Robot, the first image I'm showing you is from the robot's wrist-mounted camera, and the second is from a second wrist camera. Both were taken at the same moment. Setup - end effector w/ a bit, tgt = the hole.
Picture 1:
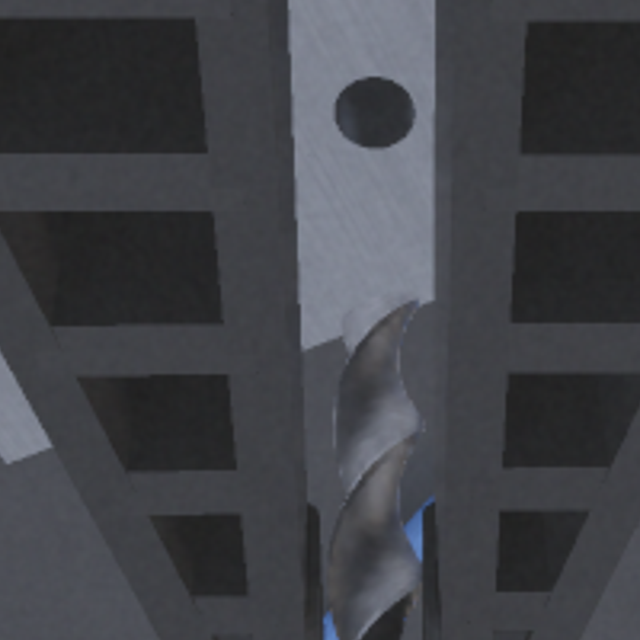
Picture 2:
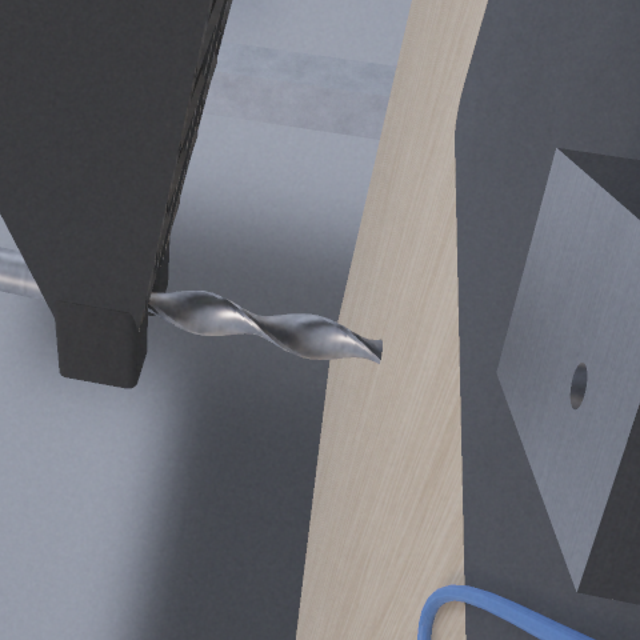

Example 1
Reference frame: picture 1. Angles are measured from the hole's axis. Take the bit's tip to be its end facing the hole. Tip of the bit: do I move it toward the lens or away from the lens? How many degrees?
Toward the lens, 2°
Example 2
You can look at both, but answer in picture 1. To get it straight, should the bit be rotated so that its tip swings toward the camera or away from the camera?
Toward the camera
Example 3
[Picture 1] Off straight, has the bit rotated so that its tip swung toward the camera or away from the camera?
Away from the camera
